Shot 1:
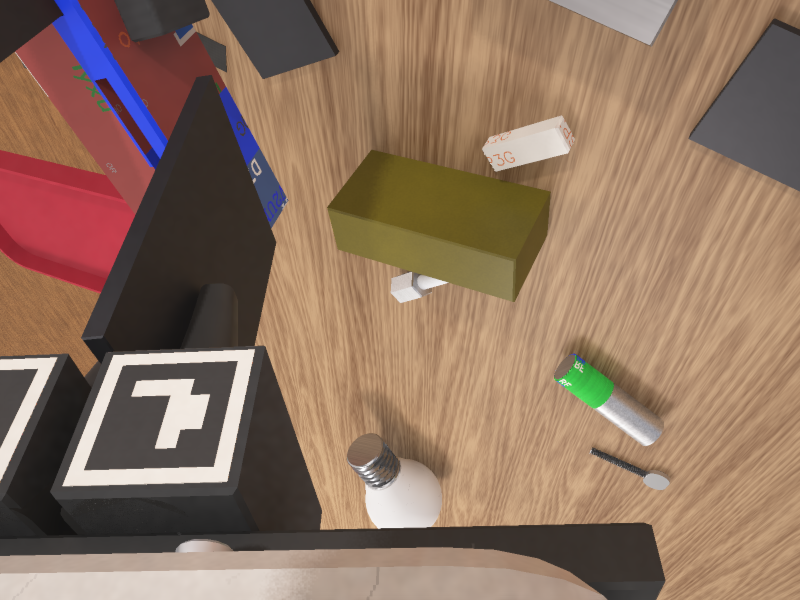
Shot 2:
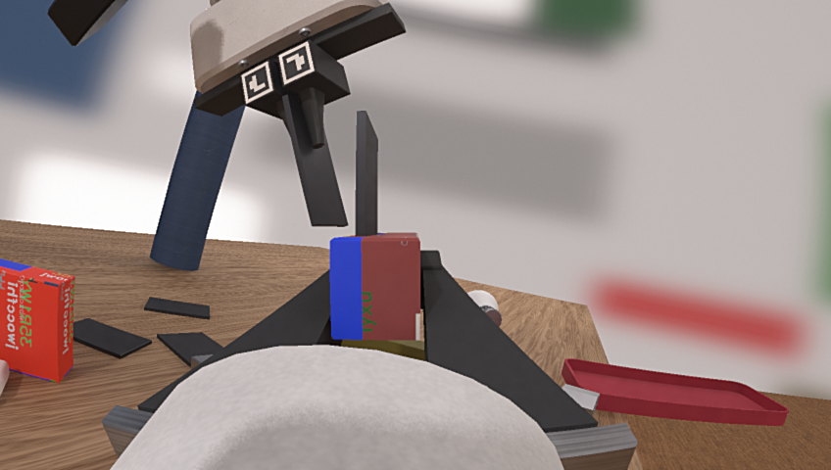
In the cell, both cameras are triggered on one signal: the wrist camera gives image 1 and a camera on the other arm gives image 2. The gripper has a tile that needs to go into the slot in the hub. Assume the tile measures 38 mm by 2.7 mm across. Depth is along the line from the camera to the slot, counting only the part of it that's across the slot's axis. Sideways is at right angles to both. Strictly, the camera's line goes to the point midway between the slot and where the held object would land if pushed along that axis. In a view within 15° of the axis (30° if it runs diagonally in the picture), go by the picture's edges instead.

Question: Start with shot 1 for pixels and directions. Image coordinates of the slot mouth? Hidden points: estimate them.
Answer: (157, 163)
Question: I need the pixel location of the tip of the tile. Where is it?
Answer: (240, 167)
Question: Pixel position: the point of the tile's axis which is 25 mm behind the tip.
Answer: (213, 257)
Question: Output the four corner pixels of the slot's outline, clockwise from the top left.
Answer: (94, 80), (106, 77), (210, 233), (199, 234)
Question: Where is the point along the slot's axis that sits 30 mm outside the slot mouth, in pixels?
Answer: (70, 264)
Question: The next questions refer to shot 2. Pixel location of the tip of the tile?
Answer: (331, 226)
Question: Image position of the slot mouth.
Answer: (381, 233)
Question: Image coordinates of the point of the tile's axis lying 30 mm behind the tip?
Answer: (316, 162)
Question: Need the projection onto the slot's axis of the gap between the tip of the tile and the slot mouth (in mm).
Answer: 3 mm
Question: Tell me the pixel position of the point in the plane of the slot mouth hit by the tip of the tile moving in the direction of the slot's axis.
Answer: (331, 233)
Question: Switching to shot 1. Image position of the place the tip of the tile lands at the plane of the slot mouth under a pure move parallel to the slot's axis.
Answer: (247, 157)
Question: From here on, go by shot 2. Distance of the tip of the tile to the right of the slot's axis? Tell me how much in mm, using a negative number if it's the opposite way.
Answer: -22
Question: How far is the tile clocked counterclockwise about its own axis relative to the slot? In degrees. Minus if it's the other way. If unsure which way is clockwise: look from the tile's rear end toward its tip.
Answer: -10
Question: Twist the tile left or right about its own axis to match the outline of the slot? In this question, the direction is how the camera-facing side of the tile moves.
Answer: right
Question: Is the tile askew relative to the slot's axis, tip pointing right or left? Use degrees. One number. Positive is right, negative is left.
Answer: +15
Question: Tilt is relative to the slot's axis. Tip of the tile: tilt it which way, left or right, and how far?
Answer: 15° to the left
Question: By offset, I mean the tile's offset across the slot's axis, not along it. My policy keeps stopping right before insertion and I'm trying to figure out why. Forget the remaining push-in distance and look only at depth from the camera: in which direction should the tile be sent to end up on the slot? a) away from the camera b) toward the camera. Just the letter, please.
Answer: b
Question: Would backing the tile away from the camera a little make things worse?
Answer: Yes
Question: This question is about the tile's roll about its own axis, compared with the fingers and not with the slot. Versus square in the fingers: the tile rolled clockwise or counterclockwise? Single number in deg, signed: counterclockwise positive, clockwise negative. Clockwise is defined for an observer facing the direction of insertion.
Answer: +5
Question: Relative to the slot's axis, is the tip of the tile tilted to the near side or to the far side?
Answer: near side
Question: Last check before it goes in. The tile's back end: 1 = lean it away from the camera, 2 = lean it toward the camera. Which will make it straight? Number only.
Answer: 2
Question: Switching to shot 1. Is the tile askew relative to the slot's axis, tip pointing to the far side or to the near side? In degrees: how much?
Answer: far side, 12°
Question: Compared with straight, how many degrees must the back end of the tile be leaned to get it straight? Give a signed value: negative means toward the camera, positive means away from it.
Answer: +12°
